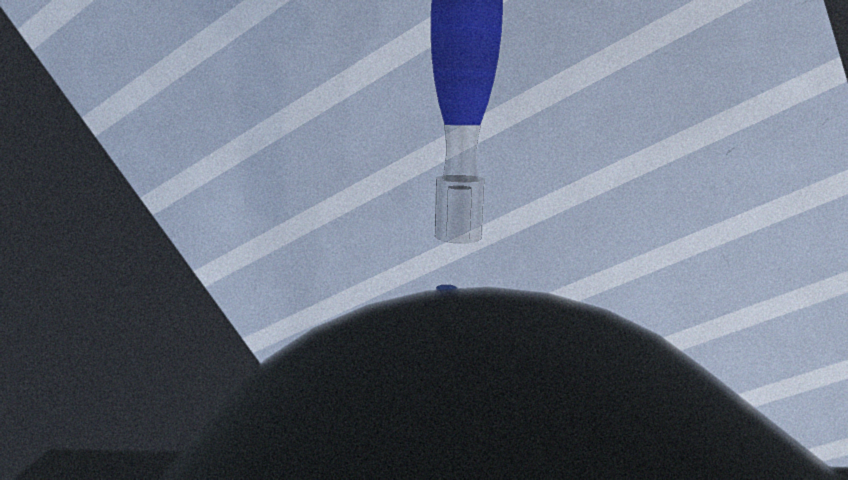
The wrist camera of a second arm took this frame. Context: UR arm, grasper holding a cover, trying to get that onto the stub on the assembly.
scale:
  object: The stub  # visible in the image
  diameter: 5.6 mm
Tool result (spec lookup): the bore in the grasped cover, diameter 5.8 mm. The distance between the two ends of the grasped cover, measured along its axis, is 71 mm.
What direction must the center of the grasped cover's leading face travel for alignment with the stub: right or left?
left
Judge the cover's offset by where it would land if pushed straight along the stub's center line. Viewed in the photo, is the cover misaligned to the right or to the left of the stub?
Right
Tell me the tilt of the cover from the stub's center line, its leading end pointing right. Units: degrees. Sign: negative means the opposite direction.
0
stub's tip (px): (446, 288)
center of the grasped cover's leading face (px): (458, 237)
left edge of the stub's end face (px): (436, 287)
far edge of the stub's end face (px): (447, 284)
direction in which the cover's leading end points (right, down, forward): [-0.02, 0.96, 0.27]
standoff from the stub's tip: 13.5 mm
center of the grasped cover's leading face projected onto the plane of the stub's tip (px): (456, 288)
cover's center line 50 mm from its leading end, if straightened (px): (466, 16)
